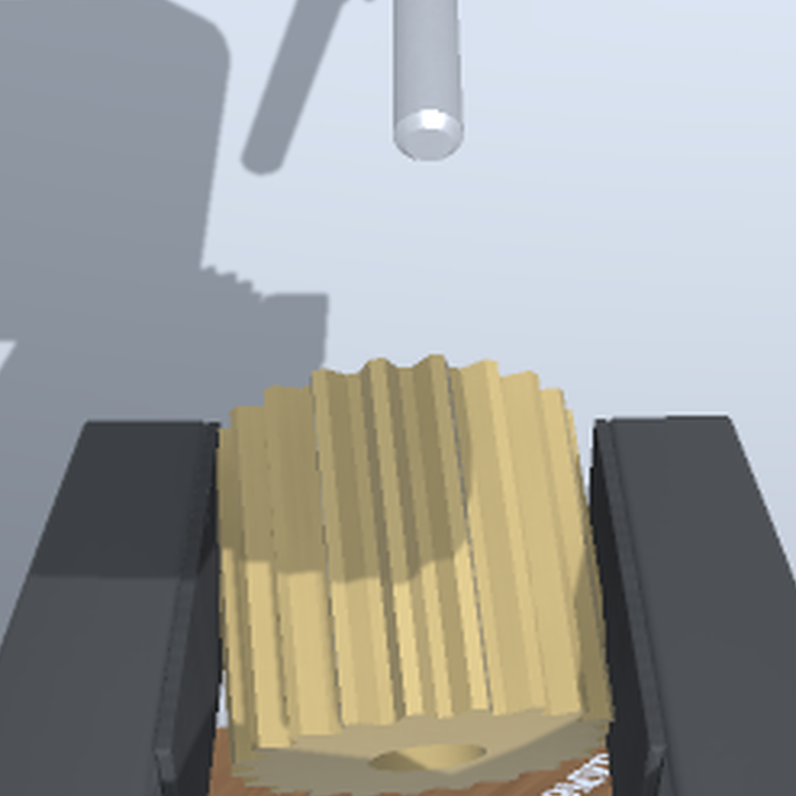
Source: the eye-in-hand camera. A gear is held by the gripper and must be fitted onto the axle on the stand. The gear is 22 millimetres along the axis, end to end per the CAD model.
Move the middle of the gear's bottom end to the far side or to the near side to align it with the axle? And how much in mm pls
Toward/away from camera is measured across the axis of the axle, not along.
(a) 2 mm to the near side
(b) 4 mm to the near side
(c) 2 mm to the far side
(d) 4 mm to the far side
d

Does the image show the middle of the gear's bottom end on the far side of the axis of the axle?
No

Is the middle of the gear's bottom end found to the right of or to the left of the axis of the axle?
Left

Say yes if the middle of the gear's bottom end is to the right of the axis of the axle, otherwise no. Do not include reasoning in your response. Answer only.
No

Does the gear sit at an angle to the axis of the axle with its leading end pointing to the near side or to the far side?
Near side

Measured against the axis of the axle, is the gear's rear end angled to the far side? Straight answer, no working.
Yes

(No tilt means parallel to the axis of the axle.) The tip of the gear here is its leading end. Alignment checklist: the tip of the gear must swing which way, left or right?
right
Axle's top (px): (428, 144)
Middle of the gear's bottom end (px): (392, 439)
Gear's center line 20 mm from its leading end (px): (424, 733)
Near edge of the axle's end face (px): (428, 127)
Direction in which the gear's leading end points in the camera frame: [-0.10, -0.88, 0.46]
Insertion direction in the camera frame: [-0.01, -0.80, 0.61]
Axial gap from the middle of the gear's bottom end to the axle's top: 32 mm
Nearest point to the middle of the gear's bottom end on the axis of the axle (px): (435, 473)
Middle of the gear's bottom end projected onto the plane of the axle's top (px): (392, 107)
